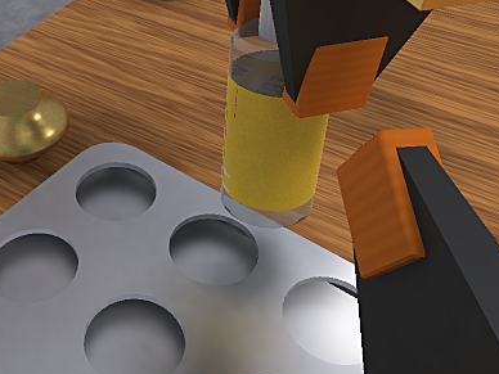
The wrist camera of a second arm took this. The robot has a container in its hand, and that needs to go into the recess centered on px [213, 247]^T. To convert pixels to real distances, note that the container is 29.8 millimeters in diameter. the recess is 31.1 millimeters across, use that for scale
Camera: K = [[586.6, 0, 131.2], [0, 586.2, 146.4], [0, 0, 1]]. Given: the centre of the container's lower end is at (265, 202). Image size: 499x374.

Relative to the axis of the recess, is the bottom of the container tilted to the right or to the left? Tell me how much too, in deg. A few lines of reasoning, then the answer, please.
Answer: Bottom at (265, 202)
30 mm back along its center line: (274, 126)
If it were straight, that would be at (280, 134)
The difference has a component of 7.2 px to the left
At about 3.41 px/mm, that's 7.2 / 3.41 = 2.1 mm
Its back end leans asin(2.1 / 30) = 4° that way, so its bottom points to the right
=> 4° right

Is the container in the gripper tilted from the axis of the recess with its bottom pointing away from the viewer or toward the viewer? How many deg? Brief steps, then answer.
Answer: If it were straight, the container would be seen about 44° from end-on
It's seen about 51° from end-on
Its back end leans 51 - 44 = 7° away from the viewer, so its bottom points toward the viewer
=> 7° toward

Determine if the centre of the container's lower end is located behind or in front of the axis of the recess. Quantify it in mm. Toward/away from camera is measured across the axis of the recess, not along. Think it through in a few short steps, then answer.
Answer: Bottom at (265, 202), recess at (213, 247)
Gap along the axis ≈ 17.7 mm
Pushed straight in, it lands at (257, 236)
Its miss has a component of 20.1 px away from the viewer
Scale that way ≈ 2.21 px/mm
Offset = 20.1 / 2.21 = 9.1 mm
=> 9.1 mm behind

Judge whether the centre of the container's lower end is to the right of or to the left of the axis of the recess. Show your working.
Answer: Bottom at (265, 202), recess at (213, 247)
Gap along the axis ≈ 17.7 mm
Pushed straight in, it lands at (257, 236)
Its miss has a component of 41.3 px to the right
Scale that way ≈ 2.92 px/mm
Offset = 41.3 / 2.92 = 14.1 mm
=> Right
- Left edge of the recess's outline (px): (169, 238)
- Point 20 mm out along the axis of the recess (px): (219, 209)
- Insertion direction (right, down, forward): [0.00, 0.74, 0.67]
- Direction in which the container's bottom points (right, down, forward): [0.03, 0.83, 0.56]
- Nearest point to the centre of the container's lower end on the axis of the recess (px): (218, 213)
